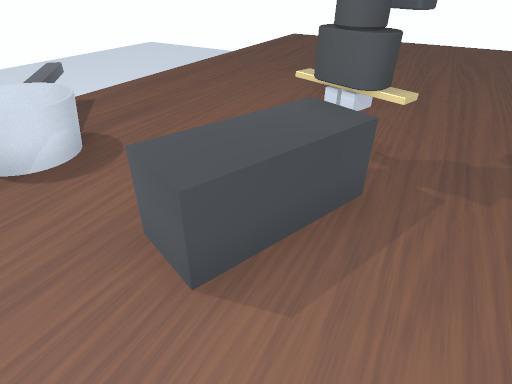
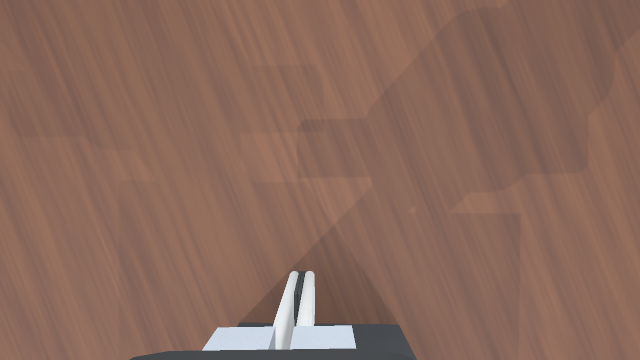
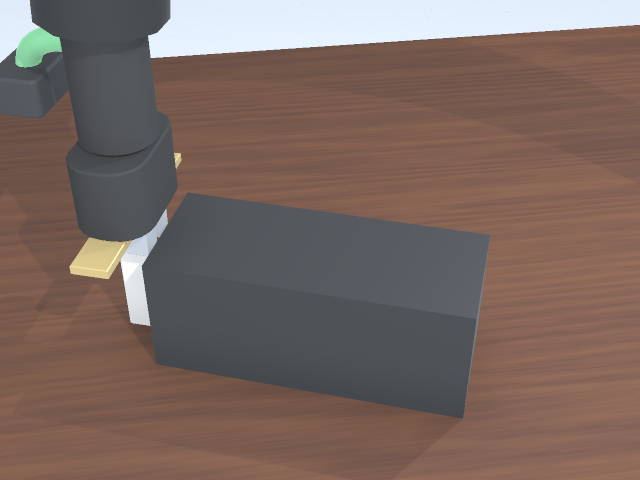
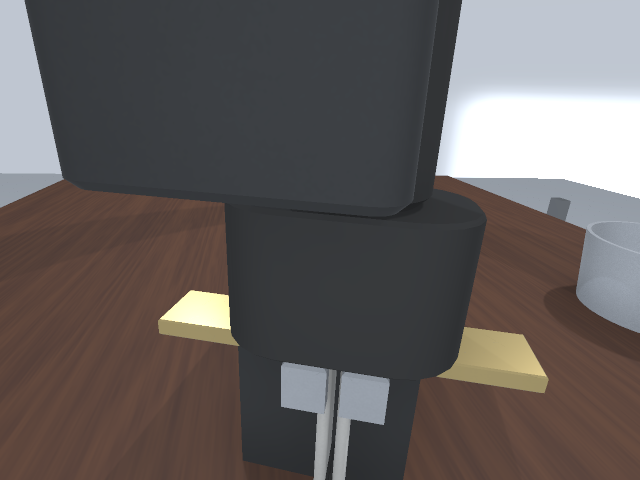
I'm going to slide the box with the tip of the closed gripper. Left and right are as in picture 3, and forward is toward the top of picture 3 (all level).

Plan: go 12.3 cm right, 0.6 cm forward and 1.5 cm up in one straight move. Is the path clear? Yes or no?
No
